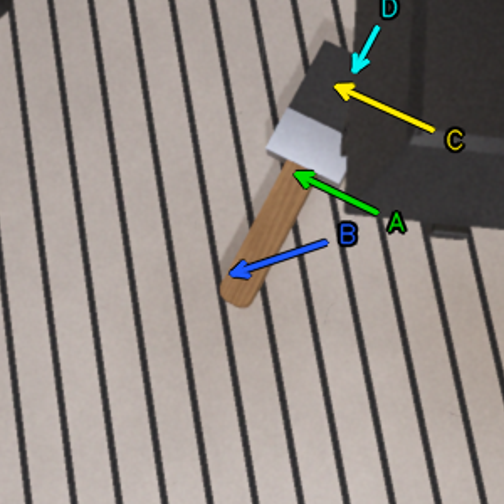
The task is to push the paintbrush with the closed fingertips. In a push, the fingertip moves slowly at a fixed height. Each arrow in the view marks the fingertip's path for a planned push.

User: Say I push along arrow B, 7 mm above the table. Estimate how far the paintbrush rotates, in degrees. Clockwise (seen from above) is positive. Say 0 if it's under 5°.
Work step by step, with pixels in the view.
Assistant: The push goes from (325, 242) to (233, 273).
In the view, it goes mostly left.
The center of mass is at (308, 158).
The push's line passes below the center of mass.
Pushing left, below the center of mass, turns it clockwise.
Answer: 13
